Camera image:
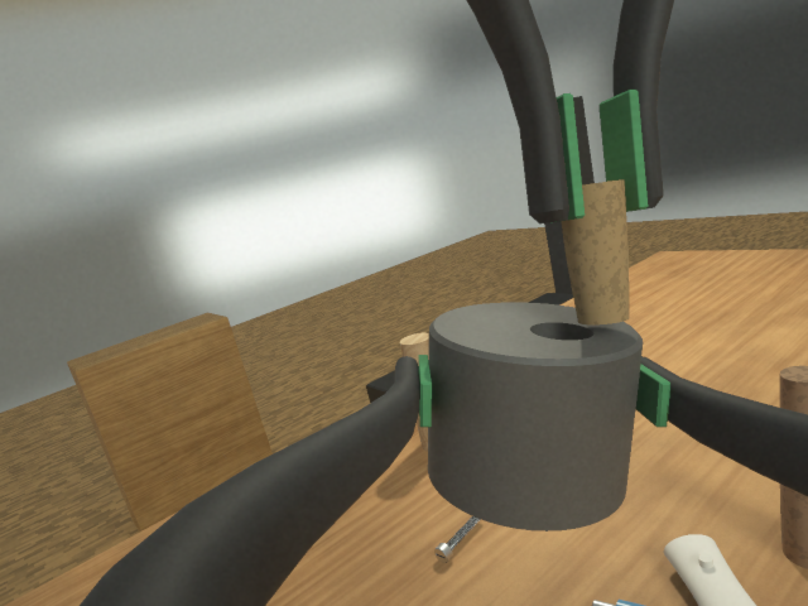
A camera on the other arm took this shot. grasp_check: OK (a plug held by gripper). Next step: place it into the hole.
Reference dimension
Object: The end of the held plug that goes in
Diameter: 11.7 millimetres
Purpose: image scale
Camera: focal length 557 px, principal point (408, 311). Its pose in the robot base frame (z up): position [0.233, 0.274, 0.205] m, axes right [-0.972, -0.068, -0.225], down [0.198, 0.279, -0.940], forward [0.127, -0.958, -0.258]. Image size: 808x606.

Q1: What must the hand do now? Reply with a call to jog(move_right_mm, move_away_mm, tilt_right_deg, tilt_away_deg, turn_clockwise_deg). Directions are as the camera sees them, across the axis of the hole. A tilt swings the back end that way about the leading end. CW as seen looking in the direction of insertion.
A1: jog(-7.8, -2.6, 10, -5, 0)
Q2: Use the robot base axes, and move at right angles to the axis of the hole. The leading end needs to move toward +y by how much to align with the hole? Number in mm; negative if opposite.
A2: 0.7
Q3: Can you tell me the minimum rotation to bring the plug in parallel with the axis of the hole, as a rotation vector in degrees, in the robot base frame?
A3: [-7, -9, -2]
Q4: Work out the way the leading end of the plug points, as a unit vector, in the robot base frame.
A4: [0.07, 0.15, -0.99]
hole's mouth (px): (561, 330)
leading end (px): (603, 320)
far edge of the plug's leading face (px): (603, 316)
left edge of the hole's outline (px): (530, 328)
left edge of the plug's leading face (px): (578, 322)
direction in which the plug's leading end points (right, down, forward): [0.14, 0.98, 0.12]
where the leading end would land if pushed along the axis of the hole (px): (602, 330)
